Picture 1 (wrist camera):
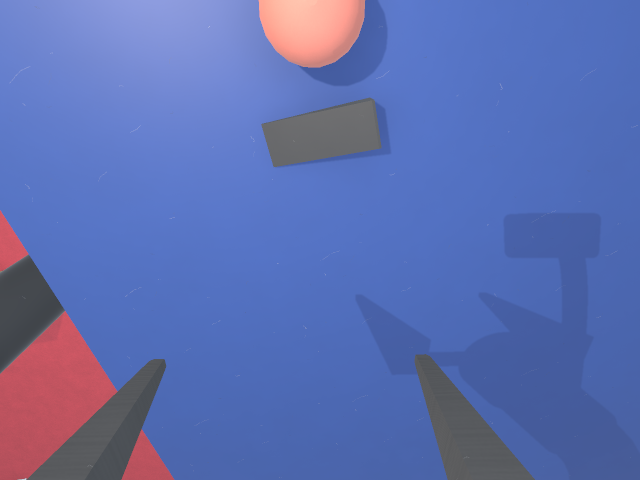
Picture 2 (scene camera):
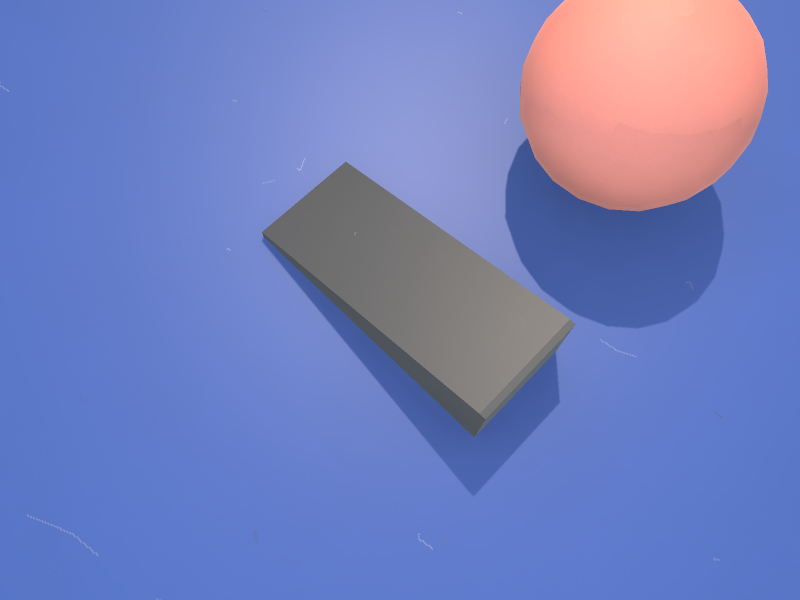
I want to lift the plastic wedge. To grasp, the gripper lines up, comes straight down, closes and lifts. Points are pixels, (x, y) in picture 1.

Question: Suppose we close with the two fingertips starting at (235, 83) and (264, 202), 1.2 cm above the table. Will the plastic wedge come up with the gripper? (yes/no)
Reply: no
